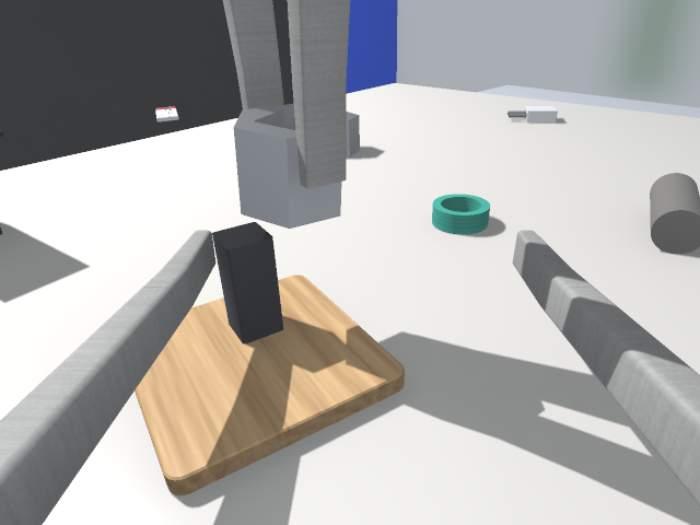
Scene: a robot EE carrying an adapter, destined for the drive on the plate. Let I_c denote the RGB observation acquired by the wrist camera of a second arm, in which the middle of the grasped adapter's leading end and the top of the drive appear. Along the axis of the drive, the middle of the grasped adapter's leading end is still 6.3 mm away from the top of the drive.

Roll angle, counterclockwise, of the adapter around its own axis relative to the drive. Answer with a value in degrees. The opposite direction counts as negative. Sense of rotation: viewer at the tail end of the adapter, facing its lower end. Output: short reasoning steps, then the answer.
Across its lower end, its midline runs from [251, 192] to [337, 215]
Matched to the drive, that would run from [271, 185] to [317, 224]
So it's rolled about 31° counterclockwise
So: 31
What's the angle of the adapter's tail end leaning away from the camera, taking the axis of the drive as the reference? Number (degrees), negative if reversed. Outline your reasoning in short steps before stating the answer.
If it were straight, the adapter would be seen about 68° from end-on
It's seen about 65° from end-on
Its tail end leans 68 - 65 = 3° closer to the camera, so its lower end points farther from the camera
So: -3
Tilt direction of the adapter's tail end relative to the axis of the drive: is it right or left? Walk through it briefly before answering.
Lower end at [292, 203]
20 mm back along its center line: [290, 129]
If it were straight, that would be at [285, 128]
The difference has a component of 4.9 px right
At about 4.04 px/mm, that's 4.9 / 4.04 = 1.2 mm
Its tail end leans asin(1.2 / 20) = 3° that way, so its lower end points left
So: Right
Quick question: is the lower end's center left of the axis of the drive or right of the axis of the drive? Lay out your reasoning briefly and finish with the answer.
Lower end at [292, 203], drive at [242, 235]
Gap along the axis ≈ 6.3 mm
Pushed straight on, it lands at [294, 224]
Its miss has a component of 53.5 px right
Scale that way ≈ 3.75 px/mm
Offset = 53.5 / 3.75 = 14.3 mm
So: Right
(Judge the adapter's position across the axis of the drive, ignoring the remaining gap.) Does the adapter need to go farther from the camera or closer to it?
Closer to the camera, by 2.8 mm.
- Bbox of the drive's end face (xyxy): [211, 221, 273, 250]
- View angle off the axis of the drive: 66°
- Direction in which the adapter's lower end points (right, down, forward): [-0.04, 0.85, 0.53]
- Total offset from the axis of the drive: 14.5 mm
